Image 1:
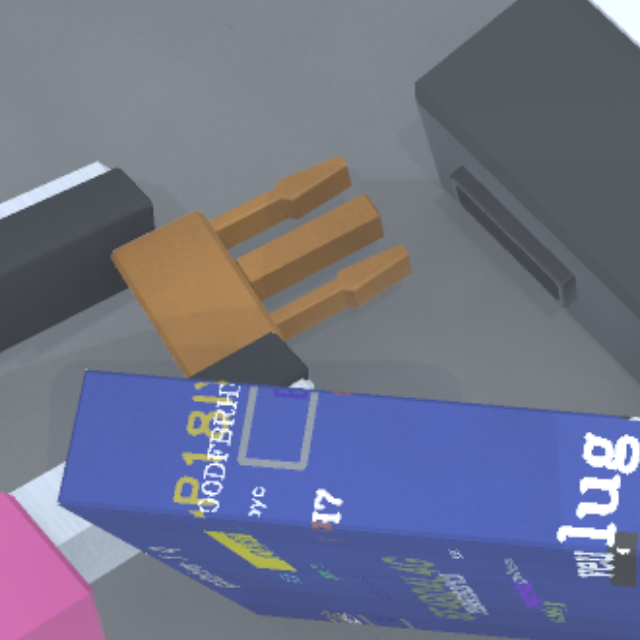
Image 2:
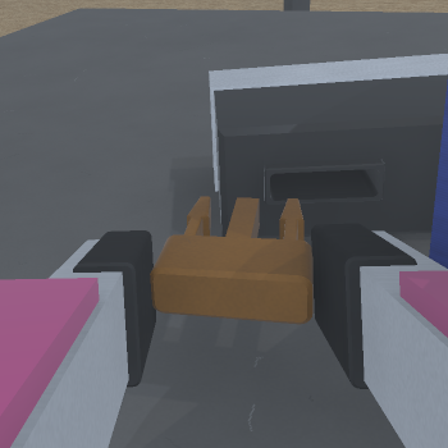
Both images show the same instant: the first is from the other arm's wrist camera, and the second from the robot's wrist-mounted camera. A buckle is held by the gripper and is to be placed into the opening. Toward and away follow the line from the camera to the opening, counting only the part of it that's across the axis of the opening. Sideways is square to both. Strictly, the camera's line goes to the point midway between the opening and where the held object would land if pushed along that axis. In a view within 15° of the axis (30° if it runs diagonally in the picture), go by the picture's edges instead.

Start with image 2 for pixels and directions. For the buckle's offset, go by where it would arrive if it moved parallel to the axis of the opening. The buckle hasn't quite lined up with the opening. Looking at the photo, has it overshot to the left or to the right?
It has overshot to the left.
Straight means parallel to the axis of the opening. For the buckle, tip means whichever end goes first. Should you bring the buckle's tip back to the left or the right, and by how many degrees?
The left, 7°
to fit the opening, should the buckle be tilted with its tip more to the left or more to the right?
left
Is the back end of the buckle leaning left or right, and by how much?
Left, 7°
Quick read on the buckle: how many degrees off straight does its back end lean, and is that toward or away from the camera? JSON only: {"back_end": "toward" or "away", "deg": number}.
{"back_end": "toward", "deg": 9}
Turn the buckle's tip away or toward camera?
toward
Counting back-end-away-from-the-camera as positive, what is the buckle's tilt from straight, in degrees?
-9 degrees
